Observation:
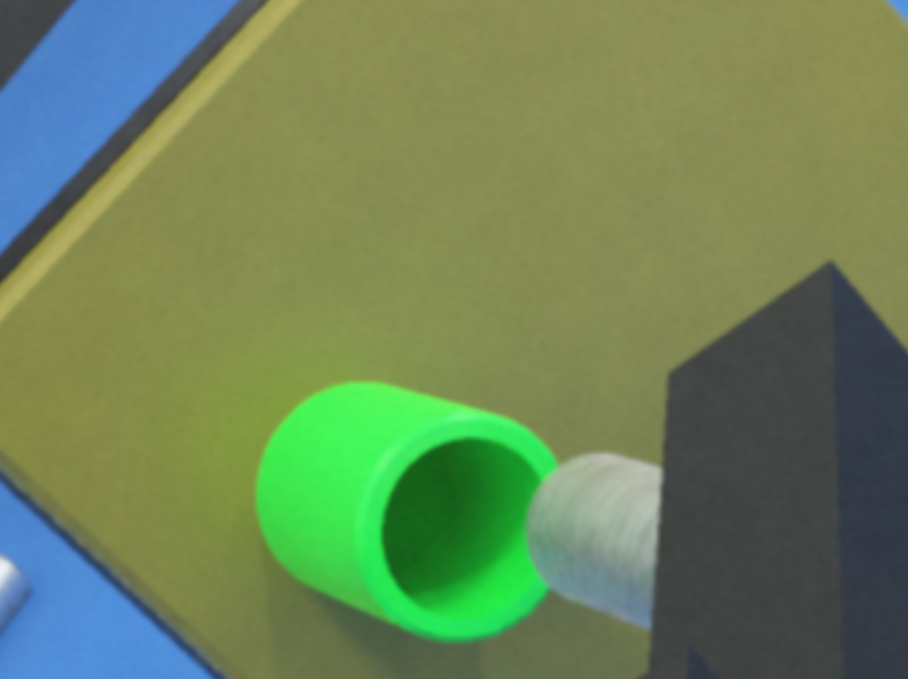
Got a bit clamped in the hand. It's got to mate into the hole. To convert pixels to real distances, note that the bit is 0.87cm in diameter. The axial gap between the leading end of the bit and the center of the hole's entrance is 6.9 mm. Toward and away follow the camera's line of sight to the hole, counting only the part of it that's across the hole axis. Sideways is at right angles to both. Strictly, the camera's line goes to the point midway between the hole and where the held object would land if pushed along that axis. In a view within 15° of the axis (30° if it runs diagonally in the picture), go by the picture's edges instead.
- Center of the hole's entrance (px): [467, 528]
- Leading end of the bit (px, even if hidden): [590, 526]
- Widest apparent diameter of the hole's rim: 185 px
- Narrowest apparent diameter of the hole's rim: 168 px
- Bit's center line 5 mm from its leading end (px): [623, 537]
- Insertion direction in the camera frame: [-0.43, 0.02, 0.90]
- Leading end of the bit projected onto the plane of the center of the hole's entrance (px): [547, 512]
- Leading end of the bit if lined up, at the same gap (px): [508, 542]
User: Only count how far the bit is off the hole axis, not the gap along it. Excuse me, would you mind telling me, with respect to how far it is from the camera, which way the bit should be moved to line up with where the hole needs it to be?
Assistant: Nearer the camera
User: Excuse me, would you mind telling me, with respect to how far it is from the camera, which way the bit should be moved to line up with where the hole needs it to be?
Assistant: Nearer the camera
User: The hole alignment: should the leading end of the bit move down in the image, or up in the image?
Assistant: Down
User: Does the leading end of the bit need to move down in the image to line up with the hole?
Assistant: Yes
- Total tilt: 0.0°
